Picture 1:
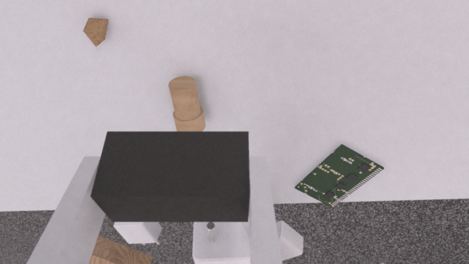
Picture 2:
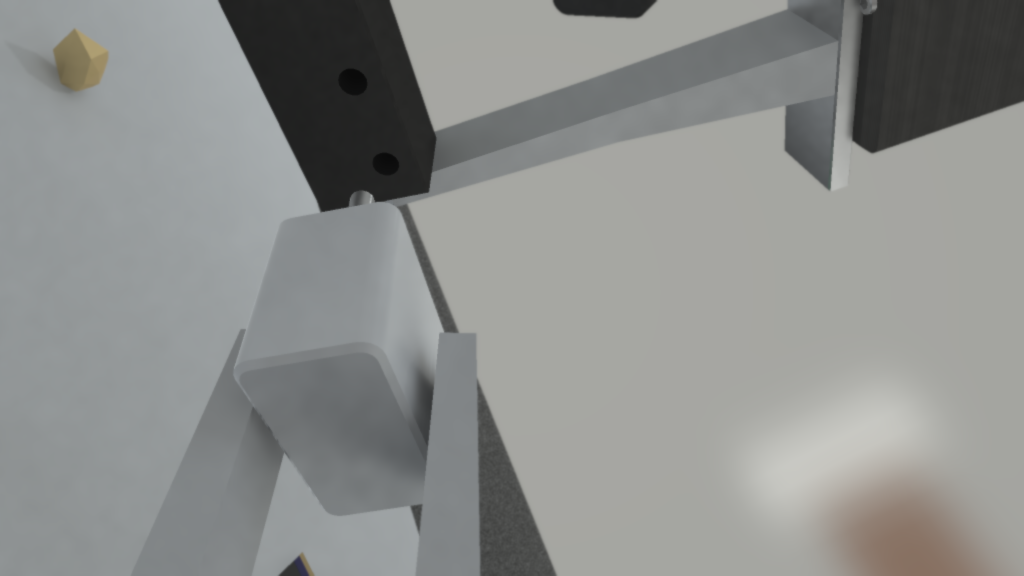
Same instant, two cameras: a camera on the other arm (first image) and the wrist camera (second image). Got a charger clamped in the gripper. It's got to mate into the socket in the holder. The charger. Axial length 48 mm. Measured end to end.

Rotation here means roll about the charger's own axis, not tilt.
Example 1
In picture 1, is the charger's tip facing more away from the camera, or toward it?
Toward

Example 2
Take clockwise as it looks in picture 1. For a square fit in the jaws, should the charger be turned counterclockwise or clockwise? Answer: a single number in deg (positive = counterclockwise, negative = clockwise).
12

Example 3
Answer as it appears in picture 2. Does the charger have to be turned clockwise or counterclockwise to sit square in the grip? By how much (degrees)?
Clockwise, 12°

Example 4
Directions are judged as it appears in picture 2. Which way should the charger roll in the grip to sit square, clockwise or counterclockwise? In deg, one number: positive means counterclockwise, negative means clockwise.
-12
